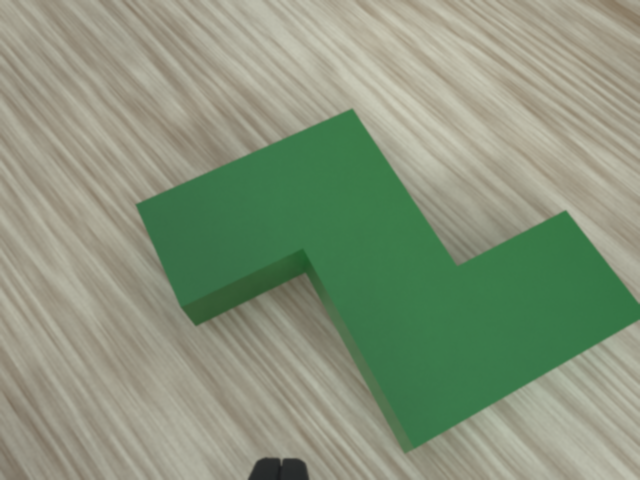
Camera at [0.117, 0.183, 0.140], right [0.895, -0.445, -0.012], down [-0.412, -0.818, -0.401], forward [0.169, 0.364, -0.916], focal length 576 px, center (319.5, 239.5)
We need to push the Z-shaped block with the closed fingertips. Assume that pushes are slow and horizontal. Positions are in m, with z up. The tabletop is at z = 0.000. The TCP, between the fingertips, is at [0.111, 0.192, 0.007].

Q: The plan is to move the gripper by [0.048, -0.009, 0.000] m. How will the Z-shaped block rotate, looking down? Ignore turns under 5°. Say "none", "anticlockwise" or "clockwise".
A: anticlockwise
